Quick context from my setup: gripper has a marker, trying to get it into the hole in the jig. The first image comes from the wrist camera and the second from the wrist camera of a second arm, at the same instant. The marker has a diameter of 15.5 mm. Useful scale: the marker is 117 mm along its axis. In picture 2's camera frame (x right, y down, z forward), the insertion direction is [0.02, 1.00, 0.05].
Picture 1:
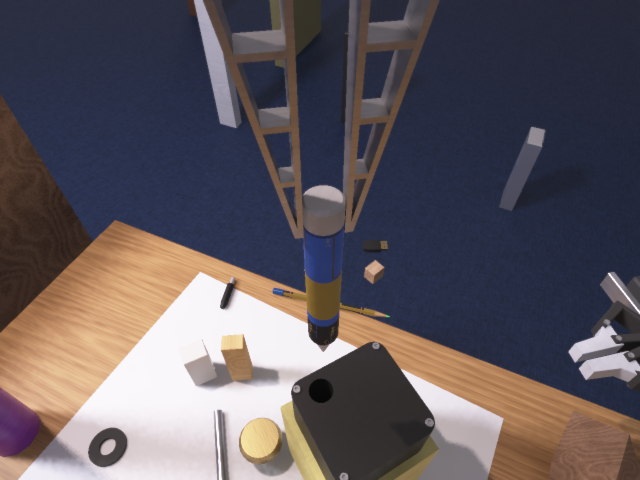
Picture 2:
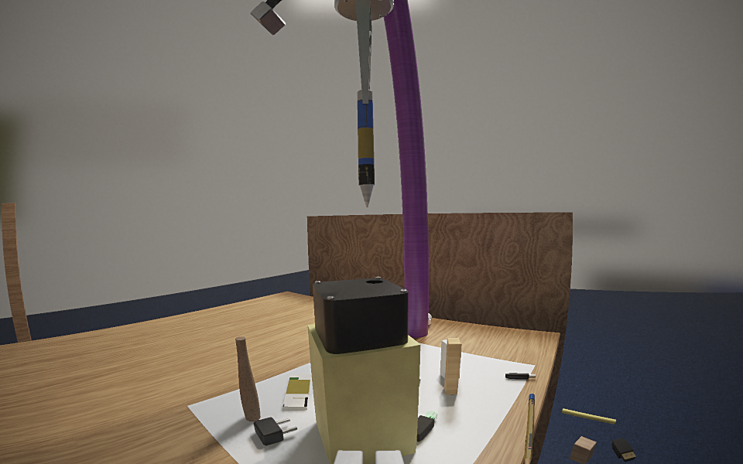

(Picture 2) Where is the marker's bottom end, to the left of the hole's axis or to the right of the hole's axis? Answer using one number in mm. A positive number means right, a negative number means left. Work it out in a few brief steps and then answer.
Lower end at [367, 207], hole at [374, 281]
Gap along the axis ≈ 72.1 mm
Pushed straight in, it lands at [368, 282]
Its miss has a component of 5.7 px left
Scale that way ≈ 1.03 px/mm
Offset = 5.7 / 1.03 = 5.5 mm
Answer: -5.5

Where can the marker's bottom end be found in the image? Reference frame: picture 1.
[323, 350]

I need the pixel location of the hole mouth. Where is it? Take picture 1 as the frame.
[321, 390]

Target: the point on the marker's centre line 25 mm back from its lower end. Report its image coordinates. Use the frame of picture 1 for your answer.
[323, 328]

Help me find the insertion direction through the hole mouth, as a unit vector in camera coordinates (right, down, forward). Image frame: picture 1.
[0.00, 0.64, 0.77]

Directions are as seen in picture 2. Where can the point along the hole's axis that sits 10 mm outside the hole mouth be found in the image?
[374, 271]

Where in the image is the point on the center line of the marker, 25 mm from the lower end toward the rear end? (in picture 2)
[366, 181]

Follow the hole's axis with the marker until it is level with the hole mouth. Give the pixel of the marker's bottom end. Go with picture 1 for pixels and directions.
[323, 398]

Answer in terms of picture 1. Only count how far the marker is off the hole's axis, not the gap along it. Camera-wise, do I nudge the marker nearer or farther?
farther

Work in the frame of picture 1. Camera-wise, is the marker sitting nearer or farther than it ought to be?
nearer
